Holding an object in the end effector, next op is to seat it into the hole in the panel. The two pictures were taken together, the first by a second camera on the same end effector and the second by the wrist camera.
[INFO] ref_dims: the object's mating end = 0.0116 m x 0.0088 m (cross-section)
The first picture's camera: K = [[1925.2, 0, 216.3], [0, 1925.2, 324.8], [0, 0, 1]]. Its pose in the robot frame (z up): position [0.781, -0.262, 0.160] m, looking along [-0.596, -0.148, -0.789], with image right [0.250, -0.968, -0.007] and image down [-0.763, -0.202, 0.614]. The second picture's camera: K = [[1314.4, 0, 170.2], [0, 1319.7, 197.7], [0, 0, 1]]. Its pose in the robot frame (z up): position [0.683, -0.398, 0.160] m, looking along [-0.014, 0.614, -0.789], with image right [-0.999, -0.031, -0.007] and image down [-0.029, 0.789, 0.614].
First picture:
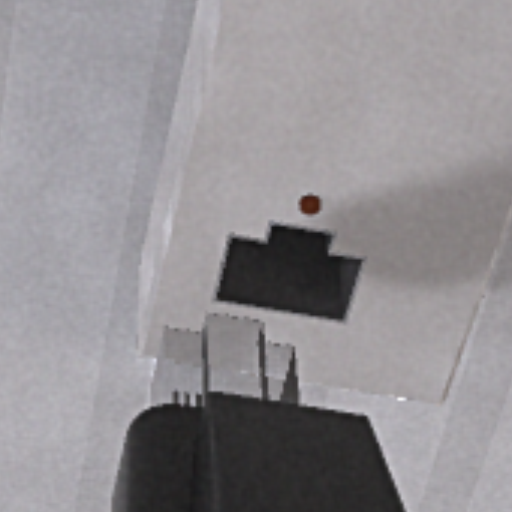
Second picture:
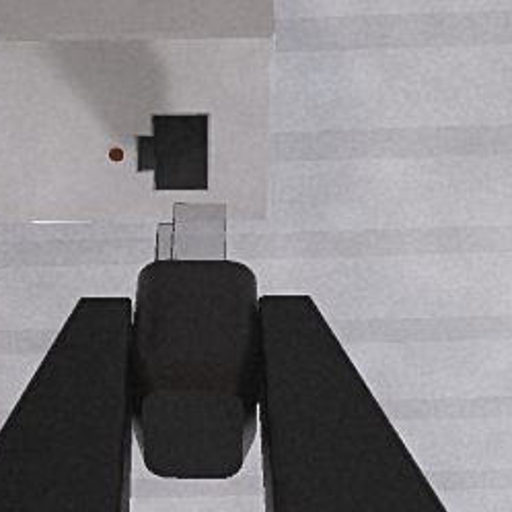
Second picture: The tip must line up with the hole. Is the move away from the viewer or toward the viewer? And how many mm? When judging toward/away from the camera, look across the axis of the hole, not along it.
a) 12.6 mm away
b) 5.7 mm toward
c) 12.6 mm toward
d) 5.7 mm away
b
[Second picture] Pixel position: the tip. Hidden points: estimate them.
(200, 237)
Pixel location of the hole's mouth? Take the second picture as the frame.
(180, 153)
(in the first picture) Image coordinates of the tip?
(222, 364)
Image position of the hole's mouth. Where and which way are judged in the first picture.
(288, 279)
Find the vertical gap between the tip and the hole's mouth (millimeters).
10.9
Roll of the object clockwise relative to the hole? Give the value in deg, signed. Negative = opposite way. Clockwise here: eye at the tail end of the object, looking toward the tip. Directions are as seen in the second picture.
0
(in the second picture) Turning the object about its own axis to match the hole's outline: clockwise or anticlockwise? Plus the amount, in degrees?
0°
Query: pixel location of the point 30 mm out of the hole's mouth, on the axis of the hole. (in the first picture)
(297, 502)
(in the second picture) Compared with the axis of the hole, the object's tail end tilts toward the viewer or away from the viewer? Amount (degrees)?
1° toward
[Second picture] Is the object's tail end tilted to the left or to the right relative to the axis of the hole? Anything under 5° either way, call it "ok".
ok
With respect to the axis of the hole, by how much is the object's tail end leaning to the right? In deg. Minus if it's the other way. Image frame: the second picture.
-2
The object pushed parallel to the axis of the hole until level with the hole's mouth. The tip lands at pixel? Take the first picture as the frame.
(222, 290)
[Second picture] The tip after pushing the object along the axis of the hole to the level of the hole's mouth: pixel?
(199, 186)
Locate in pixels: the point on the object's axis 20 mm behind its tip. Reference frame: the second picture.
(196, 342)
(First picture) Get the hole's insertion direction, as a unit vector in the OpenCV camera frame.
[0.01, -0.61, 0.79]
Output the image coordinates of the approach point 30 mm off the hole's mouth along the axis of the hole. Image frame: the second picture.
(180, 305)
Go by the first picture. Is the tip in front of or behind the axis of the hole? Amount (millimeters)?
1.1 mm behind
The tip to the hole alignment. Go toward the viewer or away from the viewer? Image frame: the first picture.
toward
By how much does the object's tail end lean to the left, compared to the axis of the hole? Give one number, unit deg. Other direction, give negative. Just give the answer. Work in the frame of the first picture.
-2
